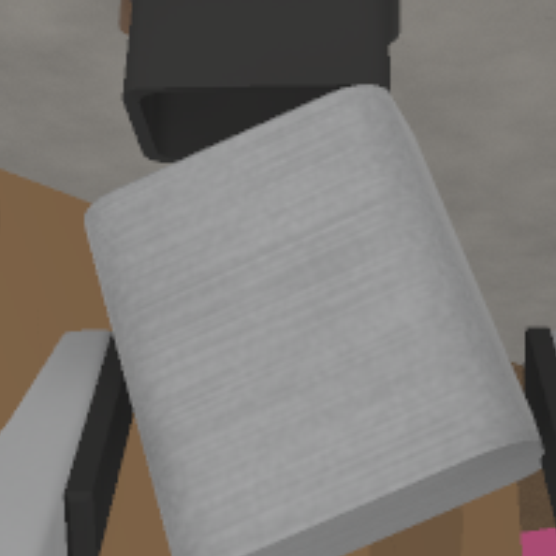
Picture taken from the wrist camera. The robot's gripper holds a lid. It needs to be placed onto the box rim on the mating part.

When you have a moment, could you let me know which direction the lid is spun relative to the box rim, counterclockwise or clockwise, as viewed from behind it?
Counterclockwise

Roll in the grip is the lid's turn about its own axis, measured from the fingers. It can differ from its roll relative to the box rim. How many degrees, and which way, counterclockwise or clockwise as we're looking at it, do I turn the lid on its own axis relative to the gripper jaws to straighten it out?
15 degrees clockwise

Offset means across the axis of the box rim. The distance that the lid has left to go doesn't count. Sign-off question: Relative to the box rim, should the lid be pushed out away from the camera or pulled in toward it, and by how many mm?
Out away from the camera, 3.6 mm

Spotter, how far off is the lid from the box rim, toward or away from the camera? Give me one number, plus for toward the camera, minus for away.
+3.6 mm

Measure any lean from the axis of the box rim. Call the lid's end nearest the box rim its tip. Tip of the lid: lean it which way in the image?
Right
